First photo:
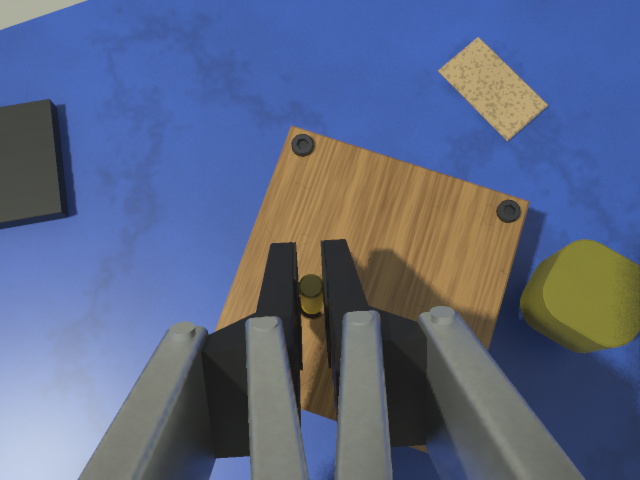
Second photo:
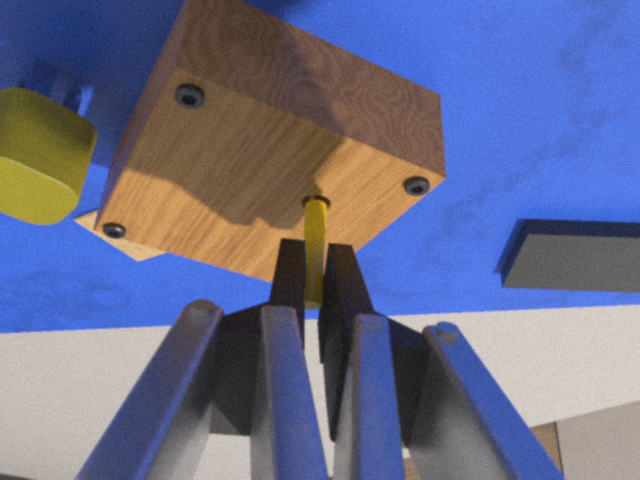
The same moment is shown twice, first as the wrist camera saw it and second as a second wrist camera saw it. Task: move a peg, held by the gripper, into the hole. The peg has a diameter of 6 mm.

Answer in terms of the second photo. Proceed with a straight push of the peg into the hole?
Yes. It's lined up and straight, so slide it straight in.
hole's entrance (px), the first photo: (312, 304)
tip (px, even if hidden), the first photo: (311, 303)
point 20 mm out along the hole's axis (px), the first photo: (311, 293)
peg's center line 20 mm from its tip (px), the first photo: (311, 293)
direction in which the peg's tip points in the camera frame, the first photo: [0.00, 0.23, 0.97]
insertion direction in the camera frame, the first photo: [0.00, 0.23, 0.97]
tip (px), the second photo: (316, 204)
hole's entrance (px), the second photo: (315, 204)
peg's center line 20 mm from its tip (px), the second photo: (312, 266)
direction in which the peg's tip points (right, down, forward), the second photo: [0.04, -0.85, 0.53]
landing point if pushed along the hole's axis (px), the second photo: (316, 204)
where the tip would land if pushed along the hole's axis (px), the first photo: (312, 303)
